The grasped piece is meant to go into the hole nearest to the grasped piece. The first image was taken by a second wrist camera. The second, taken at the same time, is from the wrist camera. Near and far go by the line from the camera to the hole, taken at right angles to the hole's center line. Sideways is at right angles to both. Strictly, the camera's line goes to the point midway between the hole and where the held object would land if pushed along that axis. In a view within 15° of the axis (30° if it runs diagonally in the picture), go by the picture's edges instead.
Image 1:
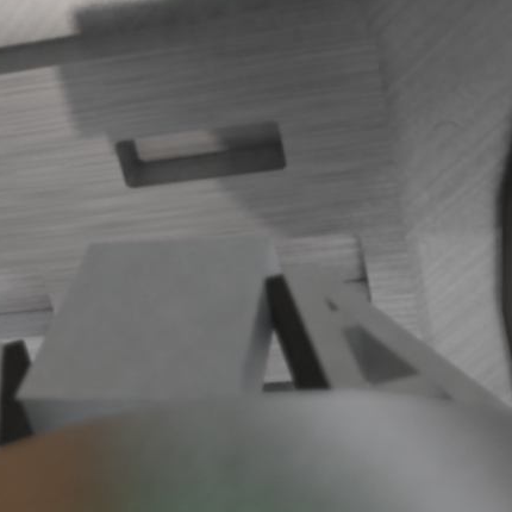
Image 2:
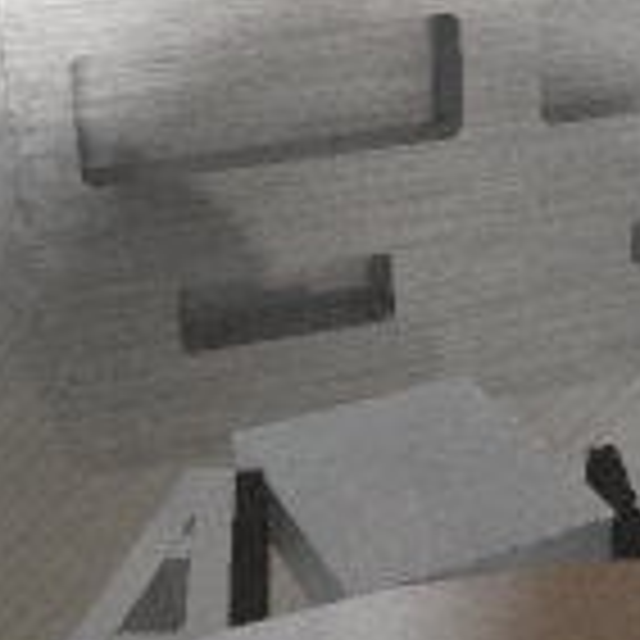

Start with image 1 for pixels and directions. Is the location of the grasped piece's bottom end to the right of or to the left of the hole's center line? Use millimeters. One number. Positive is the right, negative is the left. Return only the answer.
0.4
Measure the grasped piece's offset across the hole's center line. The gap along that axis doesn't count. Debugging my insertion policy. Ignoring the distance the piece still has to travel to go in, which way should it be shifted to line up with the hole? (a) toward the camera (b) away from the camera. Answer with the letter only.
b
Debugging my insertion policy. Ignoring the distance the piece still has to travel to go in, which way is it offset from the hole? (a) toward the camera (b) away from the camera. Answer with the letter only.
a
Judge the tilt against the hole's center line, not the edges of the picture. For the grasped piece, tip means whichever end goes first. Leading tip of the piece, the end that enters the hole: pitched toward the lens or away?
Toward the lens
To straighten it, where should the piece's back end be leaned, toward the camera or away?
It should be leaned toward the camera.
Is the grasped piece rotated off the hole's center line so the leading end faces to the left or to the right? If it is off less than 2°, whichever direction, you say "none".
Right
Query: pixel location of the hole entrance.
(199, 155)
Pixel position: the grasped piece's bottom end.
(183, 263)
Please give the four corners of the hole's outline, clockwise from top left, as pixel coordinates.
(113, 142), (277, 119), (287, 169), (126, 189)
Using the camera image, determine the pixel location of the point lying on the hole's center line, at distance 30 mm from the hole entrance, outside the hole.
(176, 283)
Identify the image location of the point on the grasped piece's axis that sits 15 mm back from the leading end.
(155, 348)
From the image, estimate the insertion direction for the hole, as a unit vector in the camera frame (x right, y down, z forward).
[0.16, -0.43, 0.89]
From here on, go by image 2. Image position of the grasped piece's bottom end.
(355, 435)
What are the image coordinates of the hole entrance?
(287, 303)
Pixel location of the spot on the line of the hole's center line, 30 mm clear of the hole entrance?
(371, 437)
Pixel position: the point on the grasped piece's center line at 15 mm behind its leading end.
(426, 518)
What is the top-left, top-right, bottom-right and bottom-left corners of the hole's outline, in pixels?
(174, 286), (392, 251), (394, 319), (182, 355)
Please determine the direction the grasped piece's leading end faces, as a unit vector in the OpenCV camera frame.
[-0.42, -0.28, 0.86]
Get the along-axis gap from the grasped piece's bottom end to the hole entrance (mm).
27.4
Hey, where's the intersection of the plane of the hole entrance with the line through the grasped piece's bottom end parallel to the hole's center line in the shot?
(281, 313)
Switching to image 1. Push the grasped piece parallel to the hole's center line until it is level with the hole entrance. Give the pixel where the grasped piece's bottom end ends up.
(203, 148)
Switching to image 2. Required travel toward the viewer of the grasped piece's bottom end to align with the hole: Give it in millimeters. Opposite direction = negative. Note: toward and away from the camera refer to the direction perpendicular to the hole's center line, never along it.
0.6
